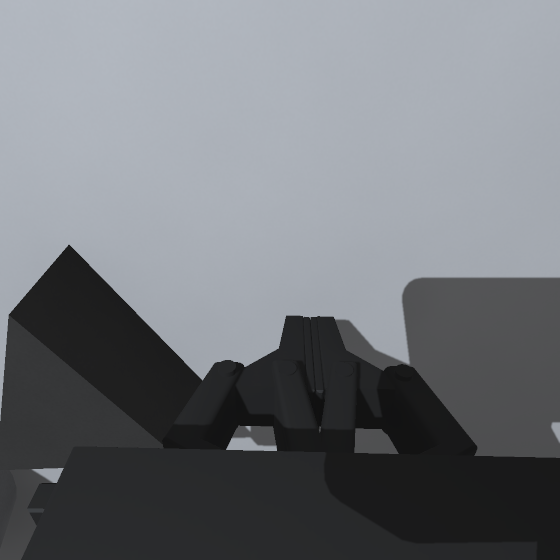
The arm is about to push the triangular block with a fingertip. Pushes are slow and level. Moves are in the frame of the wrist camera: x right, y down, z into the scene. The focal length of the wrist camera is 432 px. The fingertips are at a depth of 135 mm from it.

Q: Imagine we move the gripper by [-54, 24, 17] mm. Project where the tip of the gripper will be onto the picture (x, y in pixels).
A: [152, 397]

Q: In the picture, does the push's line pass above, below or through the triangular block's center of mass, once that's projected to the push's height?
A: Below it

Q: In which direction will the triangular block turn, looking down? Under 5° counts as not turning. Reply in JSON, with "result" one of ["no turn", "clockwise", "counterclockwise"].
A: {"result": "clockwise"}

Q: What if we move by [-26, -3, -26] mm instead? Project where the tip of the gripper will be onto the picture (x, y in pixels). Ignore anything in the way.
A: [211, 336]

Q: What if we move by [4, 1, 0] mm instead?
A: [322, 338]
